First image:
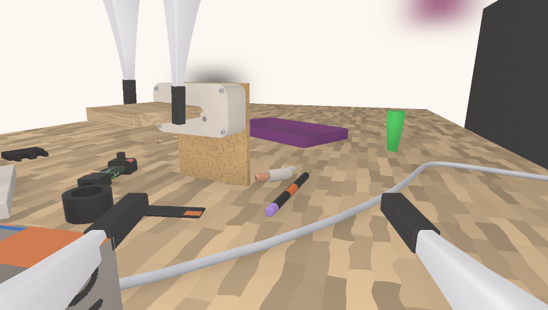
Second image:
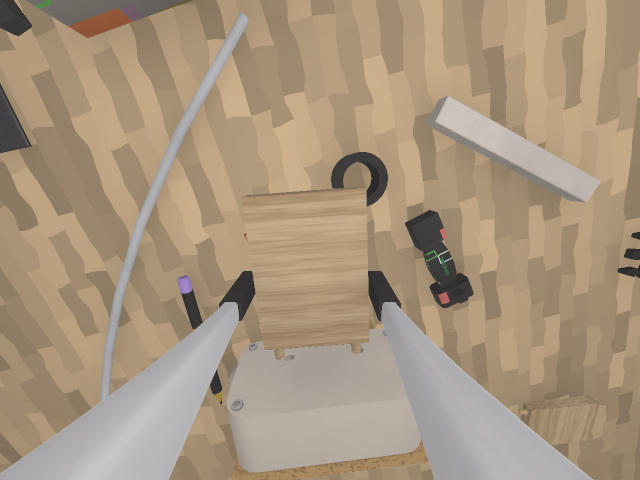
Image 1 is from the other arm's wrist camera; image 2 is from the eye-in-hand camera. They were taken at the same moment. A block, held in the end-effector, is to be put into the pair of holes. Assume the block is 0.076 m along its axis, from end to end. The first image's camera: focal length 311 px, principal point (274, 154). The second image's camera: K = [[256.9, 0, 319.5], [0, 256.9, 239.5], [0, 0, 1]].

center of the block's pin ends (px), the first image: (184, 108)
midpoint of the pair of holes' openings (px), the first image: (188, 117)
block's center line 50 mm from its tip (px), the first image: (139, 113)
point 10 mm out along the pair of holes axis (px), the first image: (180, 119)
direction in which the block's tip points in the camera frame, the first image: [0.43, -0.22, 0.88]
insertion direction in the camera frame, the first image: [0.43, -0.22, 0.88]
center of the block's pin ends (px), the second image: (318, 354)
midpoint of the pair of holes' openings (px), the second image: (324, 353)
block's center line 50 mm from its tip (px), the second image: (309, 253)
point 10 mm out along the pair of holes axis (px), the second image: (322, 336)
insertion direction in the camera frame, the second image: [0.07, 0.96, 0.27]
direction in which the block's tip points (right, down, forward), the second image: [0.07, 0.96, 0.27]
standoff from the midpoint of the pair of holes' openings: 7.5 mm
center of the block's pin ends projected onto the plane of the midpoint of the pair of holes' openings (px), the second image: (319, 367)
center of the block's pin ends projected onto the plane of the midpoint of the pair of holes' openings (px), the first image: (190, 107)
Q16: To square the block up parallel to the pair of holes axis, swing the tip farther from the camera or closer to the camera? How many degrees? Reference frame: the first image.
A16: 0°
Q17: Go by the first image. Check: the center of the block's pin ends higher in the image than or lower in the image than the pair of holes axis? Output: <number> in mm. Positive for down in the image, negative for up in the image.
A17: -8.9
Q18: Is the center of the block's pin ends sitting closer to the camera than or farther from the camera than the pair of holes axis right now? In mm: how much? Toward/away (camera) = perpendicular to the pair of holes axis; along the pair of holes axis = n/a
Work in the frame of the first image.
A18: closer, 4.6 mm
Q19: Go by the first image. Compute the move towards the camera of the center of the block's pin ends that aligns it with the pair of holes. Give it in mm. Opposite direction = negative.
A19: -4.6
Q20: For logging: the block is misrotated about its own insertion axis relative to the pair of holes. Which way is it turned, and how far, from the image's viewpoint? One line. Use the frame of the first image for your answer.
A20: clockwise 3 degrees
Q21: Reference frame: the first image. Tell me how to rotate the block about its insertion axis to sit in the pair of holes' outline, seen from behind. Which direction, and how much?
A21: Counterclockwise, 3 degrees
